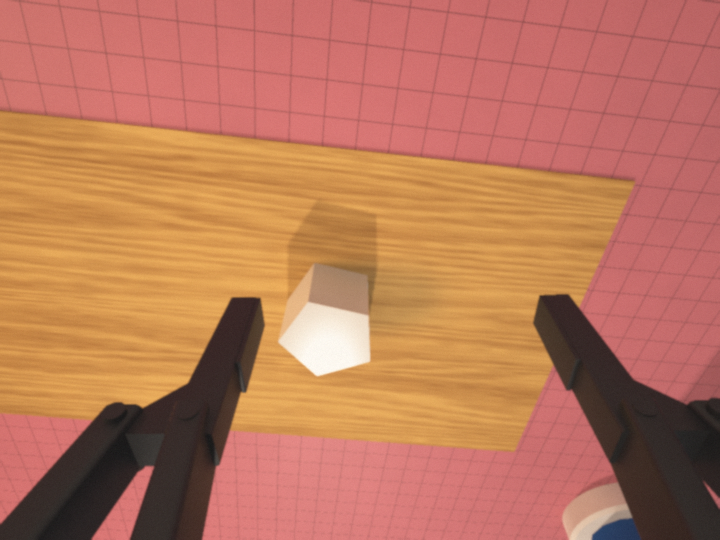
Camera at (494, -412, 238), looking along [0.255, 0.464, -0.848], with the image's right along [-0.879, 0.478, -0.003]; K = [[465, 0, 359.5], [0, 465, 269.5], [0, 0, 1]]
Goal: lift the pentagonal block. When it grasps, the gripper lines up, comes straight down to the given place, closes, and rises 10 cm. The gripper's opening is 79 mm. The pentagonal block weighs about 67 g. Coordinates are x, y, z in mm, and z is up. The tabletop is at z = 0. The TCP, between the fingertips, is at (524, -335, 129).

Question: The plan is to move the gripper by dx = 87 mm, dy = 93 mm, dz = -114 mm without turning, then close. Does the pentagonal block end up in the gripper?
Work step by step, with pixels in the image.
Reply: Open fingertips: (266, 358) and (389, 357)
Their height above the table: 15 mm
Way in: clear.
Between the pads: nothing. They close 3 mm to the side of it.
Answer: No

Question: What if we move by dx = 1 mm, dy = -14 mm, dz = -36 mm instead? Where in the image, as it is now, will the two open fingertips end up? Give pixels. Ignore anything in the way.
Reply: (256, 220) and (487, 218)

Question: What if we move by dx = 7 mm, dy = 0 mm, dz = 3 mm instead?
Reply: (241, 327) and (515, 324)

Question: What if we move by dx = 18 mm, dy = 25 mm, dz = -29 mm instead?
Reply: (276, 328) and (485, 327)

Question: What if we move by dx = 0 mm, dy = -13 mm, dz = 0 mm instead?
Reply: (236, 278) and (521, 275)

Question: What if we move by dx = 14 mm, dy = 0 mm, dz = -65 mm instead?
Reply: (262, 230) and (452, 228)

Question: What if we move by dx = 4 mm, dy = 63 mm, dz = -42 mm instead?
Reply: (355, 358) and (539, 356)

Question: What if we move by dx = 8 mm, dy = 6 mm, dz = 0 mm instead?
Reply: (251, 334) and (515, 332)

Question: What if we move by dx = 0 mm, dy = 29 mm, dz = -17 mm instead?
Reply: (319, 339) and (545, 338)
